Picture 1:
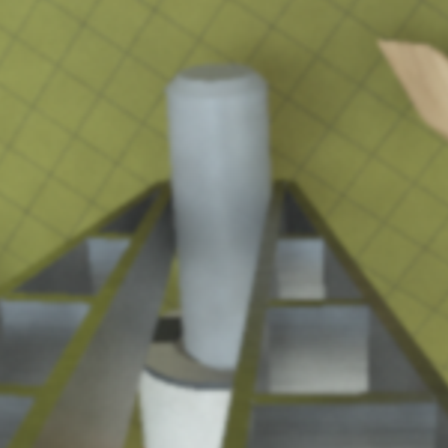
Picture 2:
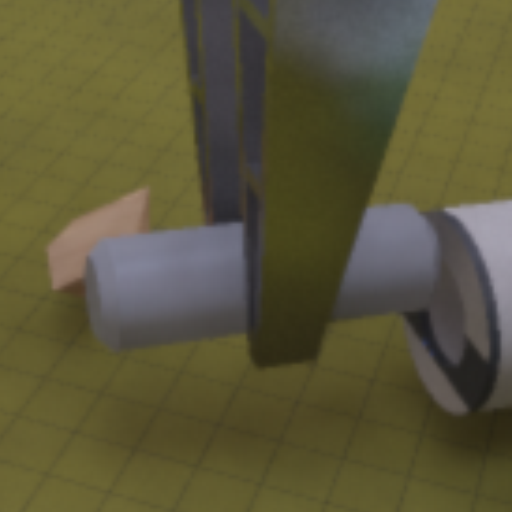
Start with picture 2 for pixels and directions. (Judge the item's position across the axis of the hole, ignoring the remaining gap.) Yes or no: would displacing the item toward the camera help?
No

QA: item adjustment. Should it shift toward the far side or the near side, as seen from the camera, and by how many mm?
Far side, 2 mm

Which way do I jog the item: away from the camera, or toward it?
away

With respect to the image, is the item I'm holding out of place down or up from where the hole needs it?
up
